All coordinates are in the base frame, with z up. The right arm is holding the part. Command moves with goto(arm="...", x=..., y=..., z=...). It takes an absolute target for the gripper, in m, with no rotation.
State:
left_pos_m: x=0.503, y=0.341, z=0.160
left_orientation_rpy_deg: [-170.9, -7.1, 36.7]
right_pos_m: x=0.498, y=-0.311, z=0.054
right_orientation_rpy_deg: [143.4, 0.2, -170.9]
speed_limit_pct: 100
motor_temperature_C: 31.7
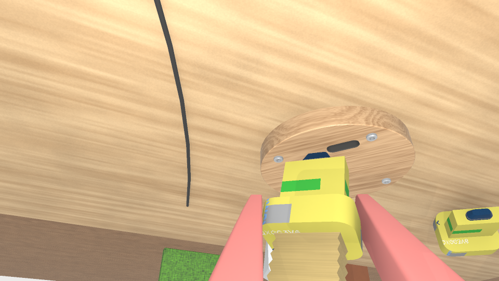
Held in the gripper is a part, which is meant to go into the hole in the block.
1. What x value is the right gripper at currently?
0.498 m
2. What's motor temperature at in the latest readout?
31.7 C
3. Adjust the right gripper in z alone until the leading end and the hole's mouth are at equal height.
goto(arm="right", x=0.498, y=-0.311, z=0.051)
